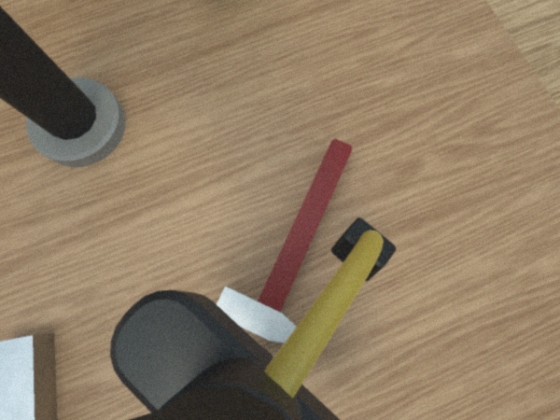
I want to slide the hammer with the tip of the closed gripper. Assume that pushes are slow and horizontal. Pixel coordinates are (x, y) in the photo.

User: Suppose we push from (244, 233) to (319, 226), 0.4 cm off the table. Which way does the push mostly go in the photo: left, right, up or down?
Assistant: right

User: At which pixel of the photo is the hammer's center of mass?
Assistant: (265, 307)

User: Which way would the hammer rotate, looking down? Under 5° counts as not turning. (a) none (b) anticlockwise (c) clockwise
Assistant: c
